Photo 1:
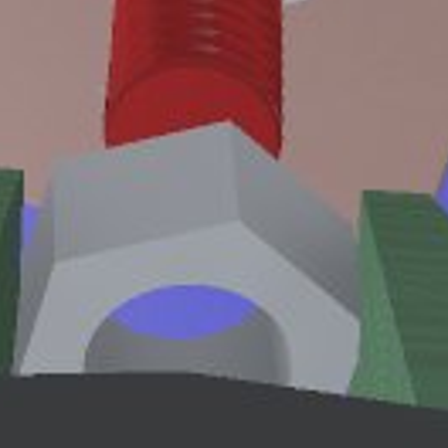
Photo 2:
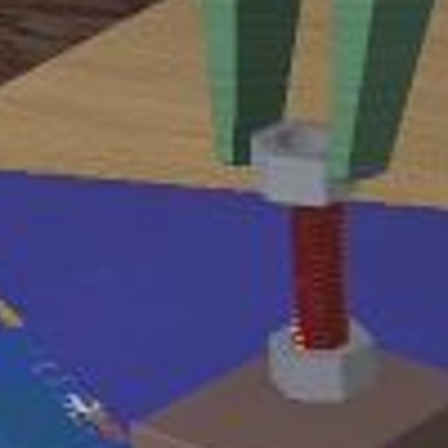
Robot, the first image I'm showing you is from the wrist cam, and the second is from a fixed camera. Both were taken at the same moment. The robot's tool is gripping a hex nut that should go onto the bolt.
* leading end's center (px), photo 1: [180, 259]
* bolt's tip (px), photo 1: [192, 138]
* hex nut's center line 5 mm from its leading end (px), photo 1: [184, 322]
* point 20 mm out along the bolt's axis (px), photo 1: [180, 392]
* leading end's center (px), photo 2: [304, 186]
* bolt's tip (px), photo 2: [317, 207]
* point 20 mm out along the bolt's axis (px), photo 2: [313, 96]
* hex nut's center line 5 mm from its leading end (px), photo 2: [305, 159]
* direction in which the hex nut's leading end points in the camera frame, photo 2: [-0.03, 0.91, 0.41]
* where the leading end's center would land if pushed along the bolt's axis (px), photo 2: [305, 215]
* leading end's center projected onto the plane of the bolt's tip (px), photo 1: [183, 198]
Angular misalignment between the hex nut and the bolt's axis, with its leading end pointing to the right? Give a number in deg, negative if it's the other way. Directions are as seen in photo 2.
-4
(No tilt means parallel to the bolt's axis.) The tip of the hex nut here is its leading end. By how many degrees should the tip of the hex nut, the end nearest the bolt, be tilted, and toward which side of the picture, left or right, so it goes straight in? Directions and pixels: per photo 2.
4° to the right
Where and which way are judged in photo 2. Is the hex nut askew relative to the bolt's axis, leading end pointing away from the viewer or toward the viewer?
away
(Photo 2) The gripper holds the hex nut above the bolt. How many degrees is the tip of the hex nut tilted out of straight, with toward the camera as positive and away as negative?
-2°
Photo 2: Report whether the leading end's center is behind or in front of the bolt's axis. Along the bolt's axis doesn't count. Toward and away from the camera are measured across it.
in front
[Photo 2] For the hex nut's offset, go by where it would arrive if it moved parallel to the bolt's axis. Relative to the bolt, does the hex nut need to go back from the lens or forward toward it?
Back from the lens, 3.3 mm.
